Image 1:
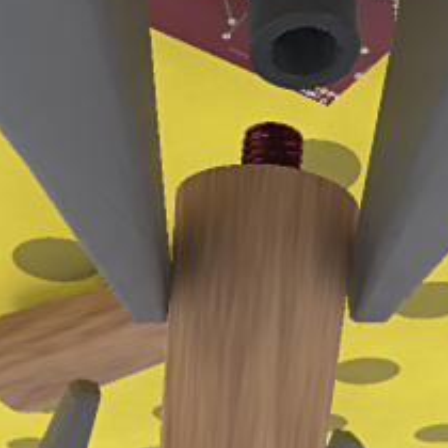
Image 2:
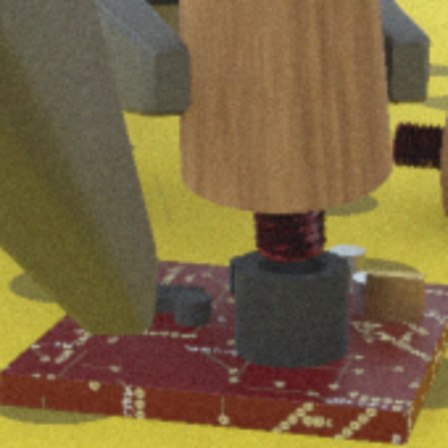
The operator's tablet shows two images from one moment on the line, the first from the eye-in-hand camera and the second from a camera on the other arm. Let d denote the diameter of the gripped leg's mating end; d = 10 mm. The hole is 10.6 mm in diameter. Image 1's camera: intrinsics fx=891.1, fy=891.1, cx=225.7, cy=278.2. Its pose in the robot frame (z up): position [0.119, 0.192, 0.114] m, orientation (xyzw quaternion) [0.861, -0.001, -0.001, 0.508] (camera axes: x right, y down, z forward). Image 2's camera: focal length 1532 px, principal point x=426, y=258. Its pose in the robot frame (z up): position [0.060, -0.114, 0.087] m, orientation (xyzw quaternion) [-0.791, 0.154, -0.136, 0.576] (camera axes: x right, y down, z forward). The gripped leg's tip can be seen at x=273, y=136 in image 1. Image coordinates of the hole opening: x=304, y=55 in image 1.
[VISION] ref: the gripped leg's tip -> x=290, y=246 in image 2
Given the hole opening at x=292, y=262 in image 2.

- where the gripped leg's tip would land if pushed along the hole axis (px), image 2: x=290, y=289
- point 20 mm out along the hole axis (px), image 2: x=293, y=129

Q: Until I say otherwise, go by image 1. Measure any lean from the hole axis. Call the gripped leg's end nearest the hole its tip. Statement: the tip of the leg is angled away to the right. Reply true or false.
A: true

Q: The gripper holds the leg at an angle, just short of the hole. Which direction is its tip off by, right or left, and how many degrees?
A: Right, 7.1 degrees
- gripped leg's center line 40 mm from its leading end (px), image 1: x=248, y=379
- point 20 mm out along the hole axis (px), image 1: x=310, y=161
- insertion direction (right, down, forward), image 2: [-0.04, 0.95, 0.30]

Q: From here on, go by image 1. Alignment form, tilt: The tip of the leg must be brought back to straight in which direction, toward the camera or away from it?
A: The tip must be brought back 8.9° away from the camera.
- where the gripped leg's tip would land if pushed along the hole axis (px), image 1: x=272, y=105

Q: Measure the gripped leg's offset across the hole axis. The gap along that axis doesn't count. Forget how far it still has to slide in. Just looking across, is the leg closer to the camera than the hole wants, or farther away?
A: farther away
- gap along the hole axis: 6.3 mm
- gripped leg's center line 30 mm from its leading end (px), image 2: x=281, y=40

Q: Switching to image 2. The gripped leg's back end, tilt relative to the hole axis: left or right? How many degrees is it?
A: left, 2.8°
